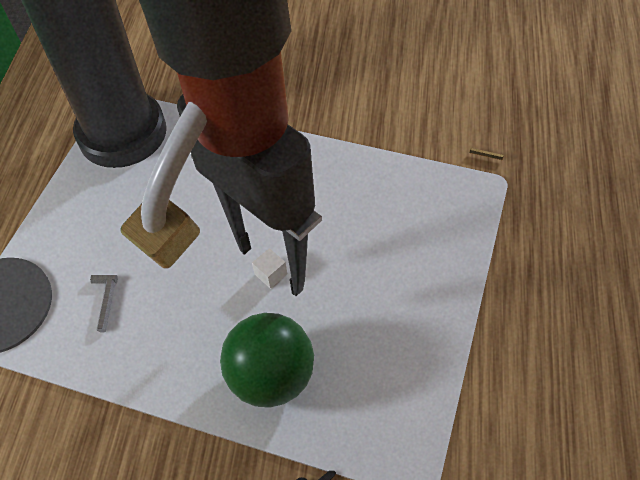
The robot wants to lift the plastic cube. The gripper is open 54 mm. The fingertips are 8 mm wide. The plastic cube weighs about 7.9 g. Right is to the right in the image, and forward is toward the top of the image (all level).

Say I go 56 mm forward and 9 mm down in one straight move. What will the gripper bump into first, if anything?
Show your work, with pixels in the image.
Path of the gripper's tip: [271, 270] to [275, 220]
Height above the table: 49 mm to 40 mm
Nothing is in the way.
Answer: Nothing
